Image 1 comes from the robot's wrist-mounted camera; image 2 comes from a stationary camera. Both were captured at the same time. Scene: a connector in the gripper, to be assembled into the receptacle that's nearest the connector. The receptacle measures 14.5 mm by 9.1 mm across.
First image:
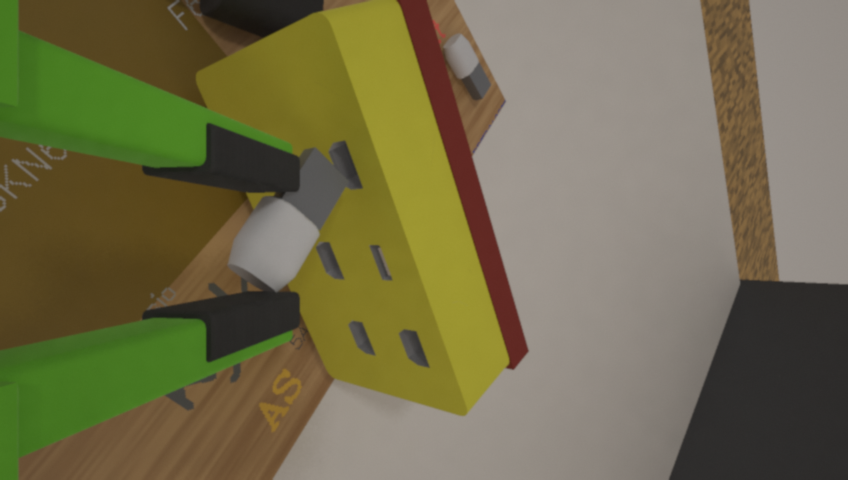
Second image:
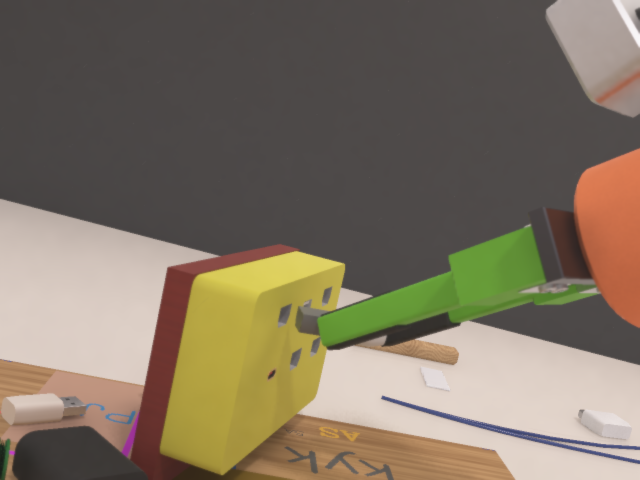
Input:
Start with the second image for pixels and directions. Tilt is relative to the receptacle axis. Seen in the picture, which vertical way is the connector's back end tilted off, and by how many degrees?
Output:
Up, 6°
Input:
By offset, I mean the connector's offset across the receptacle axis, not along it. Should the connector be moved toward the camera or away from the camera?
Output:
away from the camera
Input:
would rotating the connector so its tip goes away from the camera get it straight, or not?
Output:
yes
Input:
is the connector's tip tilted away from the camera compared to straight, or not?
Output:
no
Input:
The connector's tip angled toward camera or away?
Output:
toward
